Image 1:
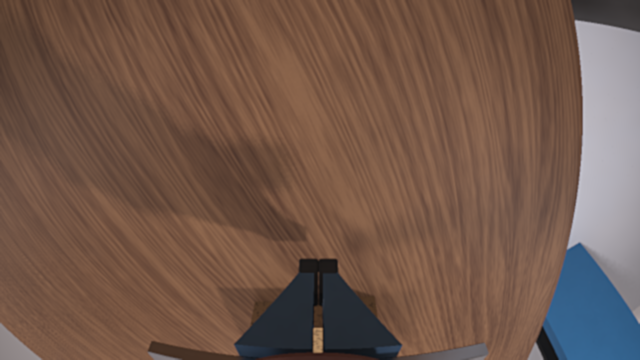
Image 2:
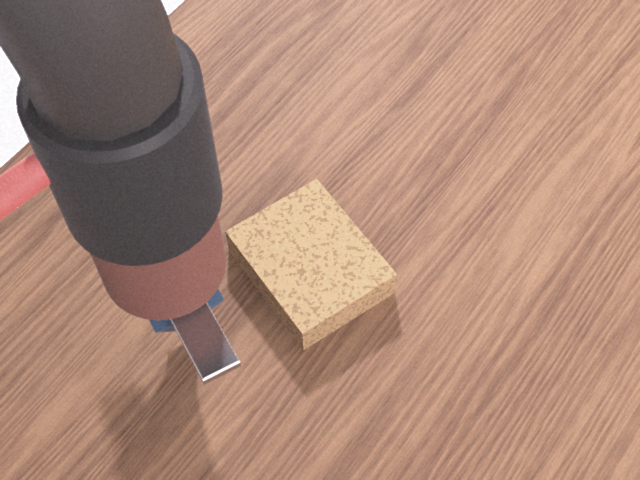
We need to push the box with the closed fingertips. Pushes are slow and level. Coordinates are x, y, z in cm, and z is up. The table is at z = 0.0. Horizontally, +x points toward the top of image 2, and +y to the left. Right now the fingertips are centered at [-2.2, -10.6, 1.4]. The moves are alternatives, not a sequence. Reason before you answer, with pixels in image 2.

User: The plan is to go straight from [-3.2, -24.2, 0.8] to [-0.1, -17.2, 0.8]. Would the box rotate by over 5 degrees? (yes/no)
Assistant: Center of mass: [310, 261]
Path: [428, 341] to [302, 293]
Looking along the push, its line passes 1.9 cm left of the center of mass.
Pushing on the left turns it clockwise.
Answer: yes

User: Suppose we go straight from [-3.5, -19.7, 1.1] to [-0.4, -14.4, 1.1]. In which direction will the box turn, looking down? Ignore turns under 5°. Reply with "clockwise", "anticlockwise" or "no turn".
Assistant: Center of mass: [310, 261]
Path: [347, 345] to [252, 295]
Looking along the push, its line passes 3.5 cm left of the center of mass.
Pushing on the left turns it clockwise.
Answer: clockwise
